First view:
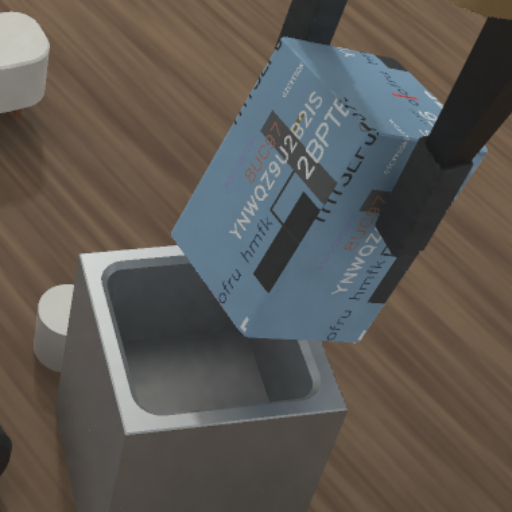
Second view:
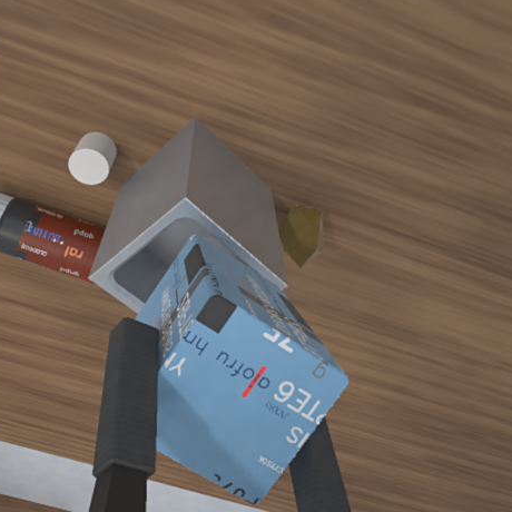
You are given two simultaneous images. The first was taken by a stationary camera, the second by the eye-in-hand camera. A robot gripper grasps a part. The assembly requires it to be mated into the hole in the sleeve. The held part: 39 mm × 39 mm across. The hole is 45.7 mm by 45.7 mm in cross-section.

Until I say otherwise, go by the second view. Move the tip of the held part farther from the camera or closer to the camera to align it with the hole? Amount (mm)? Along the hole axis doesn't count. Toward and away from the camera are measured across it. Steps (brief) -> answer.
The second view: tip at (208, 305), hole at (186, 282)
The first view: tip at (263, 287), hole at (208, 328)
Let g be the gap along the axis, d the offset away from the second view's camera, and s the offset to the right in the second view
s ≈ 8.8 mm
In the second view it looks 7.1 mm out along the axis: 0.68 g + 0.73 d - 0.03 s = 7.1
In the first view it looks 13.4 mm out along the axis: 0.62 g - 0.73 d - 0.27 s = 13.4
Solving: g = 17.8 mm, d = -6.5 mm
=> 6.5 mm farther

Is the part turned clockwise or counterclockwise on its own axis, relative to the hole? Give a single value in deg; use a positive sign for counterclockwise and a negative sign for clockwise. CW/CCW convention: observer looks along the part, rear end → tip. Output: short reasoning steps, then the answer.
Across its tip, its midline runs from (179, 347) to (238, 261)
Matched to the hole, that would run from (171, 341) to (246, 267)
So it's rolled about 11° counterclockwise
=> 11

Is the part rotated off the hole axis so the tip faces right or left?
Left

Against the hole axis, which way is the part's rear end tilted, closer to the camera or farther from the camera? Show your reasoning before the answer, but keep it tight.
If it were straight, the part would be seen about 46° from end-on
It's seen about 23° from end-on
Its rear end leans 46 - 23 = 23° closer to the camera, so its tip points farther from the camera
=> Closer

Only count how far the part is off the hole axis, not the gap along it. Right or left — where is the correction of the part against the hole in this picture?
Left
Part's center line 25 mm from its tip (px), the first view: (312, 209)
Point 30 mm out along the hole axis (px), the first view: (228, 253)
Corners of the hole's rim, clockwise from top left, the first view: (103, 267), (267, 252), (320, 392), (142, 412)
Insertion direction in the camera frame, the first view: [-0.07, 0.70, 0.71]
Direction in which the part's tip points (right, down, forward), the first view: [-0.40, 0.81, 0.44]
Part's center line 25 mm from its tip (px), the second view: (217, 336)
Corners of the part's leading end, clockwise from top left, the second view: (194, 233), (281, 289), (222, 373), (134, 320)
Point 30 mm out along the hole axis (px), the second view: (181, 343)
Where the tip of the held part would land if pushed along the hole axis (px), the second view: (209, 271)
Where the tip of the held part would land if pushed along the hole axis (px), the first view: (250, 330)
